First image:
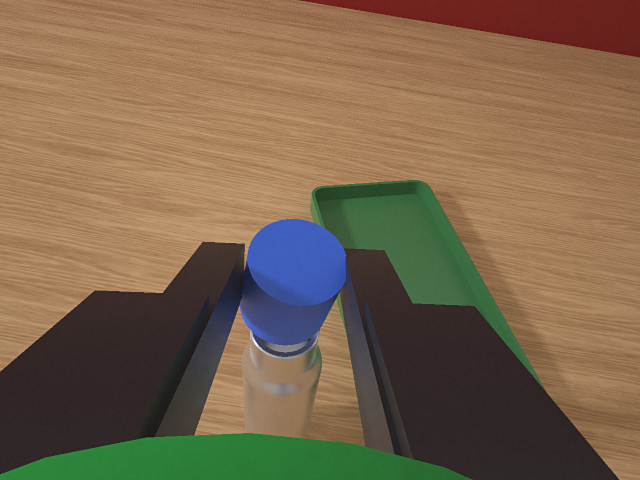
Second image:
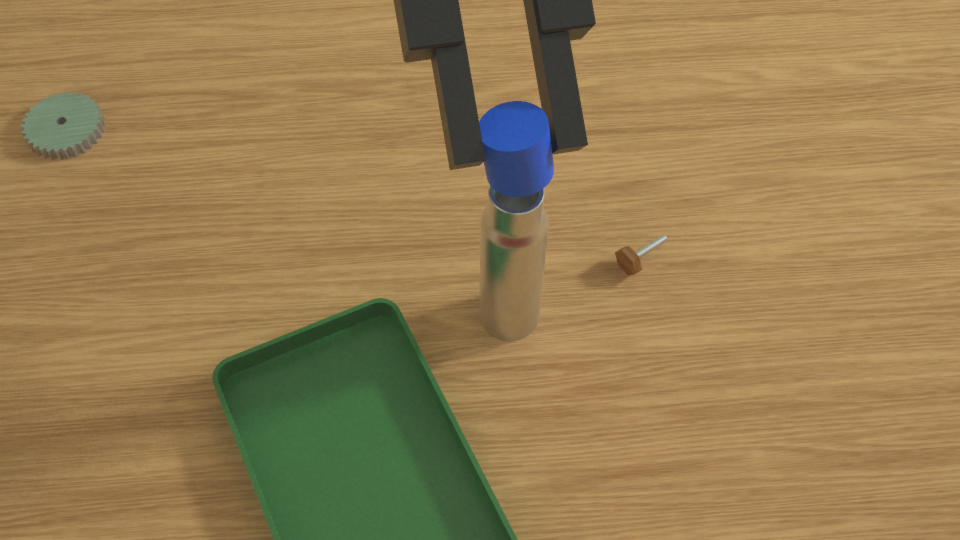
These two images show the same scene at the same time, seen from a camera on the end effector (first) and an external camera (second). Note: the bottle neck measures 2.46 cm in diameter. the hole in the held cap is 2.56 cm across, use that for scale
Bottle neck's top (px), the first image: (285, 326)

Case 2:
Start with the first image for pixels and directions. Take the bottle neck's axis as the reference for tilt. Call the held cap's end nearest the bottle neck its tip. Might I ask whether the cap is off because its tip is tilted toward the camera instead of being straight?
No
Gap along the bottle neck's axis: 13.5 mm
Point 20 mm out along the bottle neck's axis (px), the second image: (518, 162)
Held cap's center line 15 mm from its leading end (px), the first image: (291, 281)
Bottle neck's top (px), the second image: (516, 191)
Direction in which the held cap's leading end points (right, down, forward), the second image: [0.14, 0.61, 0.78]
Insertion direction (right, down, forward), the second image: [0.00, 0.54, 0.84]
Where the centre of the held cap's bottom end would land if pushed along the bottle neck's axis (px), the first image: (282, 326)
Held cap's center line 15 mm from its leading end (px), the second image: (516, 147)
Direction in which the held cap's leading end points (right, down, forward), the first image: [-0.22, 0.57, 0.79]
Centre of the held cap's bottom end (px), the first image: (283, 304)
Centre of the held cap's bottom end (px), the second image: (520, 172)
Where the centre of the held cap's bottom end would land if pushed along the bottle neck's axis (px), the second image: (519, 190)

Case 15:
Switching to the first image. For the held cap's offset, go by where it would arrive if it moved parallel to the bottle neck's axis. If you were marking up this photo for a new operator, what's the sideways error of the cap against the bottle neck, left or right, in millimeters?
Left, 1.1 mm

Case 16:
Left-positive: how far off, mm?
1.1 mm

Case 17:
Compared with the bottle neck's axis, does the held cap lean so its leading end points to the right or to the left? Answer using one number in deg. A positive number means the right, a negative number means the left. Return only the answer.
-7.0

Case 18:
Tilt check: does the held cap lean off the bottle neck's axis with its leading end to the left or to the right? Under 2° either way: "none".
Left
